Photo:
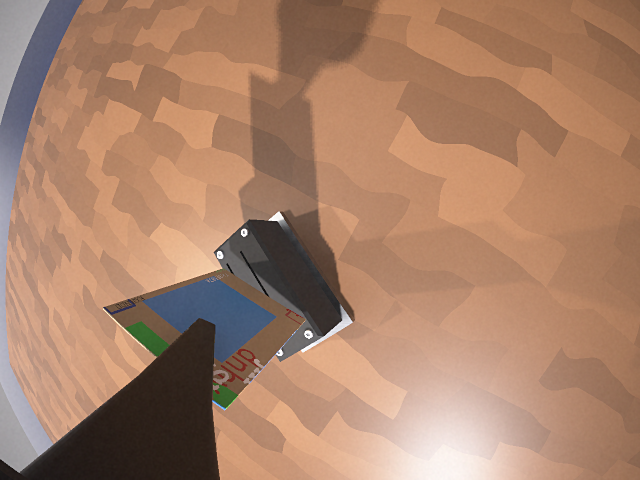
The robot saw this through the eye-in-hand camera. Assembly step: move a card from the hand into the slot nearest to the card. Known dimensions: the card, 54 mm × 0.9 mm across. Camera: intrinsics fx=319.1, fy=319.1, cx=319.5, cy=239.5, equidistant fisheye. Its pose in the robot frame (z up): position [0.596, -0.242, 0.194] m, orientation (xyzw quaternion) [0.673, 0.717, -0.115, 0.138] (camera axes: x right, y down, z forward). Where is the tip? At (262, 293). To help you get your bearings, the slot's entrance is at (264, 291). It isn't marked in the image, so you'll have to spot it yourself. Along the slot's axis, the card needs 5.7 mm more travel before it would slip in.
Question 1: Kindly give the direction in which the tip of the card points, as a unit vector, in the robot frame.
[-0.05, -0.13, -0.99]

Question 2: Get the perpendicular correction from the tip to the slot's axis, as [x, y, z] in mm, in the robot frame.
[-0.1, -2.2, 0.0]

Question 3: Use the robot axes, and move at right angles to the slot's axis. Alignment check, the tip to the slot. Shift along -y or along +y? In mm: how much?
-y, 2.2 mm

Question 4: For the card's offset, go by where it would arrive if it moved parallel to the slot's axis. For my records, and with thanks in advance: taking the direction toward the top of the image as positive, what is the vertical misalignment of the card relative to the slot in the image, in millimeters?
-1.0 mm

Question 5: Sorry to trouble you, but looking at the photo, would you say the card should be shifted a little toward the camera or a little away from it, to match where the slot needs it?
away

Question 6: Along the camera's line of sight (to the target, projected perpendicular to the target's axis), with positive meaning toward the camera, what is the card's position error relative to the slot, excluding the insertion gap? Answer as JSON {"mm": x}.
{"mm": 1.9}

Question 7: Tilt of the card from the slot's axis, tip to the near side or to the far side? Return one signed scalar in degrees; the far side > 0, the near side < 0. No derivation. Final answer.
6

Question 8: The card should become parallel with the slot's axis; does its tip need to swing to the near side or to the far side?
Near side

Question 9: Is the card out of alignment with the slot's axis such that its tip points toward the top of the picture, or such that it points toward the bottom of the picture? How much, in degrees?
Up, 6°

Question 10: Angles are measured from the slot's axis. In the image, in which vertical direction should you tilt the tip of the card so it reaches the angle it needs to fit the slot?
Down

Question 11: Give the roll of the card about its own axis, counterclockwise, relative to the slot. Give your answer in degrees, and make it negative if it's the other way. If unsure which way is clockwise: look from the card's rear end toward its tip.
25

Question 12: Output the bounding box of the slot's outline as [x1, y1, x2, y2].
[240, 251, 291, 332]

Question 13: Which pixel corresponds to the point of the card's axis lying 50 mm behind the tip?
(214, 323)

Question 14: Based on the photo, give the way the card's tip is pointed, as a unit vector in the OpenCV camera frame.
[0.23, -0.08, 0.97]

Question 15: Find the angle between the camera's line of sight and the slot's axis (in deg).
32°

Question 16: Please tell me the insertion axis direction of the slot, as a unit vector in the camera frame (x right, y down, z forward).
[0.35, -0.02, 0.94]

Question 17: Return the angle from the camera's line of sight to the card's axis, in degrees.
28°

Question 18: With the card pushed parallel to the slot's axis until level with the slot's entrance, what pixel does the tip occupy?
(268, 292)

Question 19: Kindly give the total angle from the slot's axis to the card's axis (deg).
8°
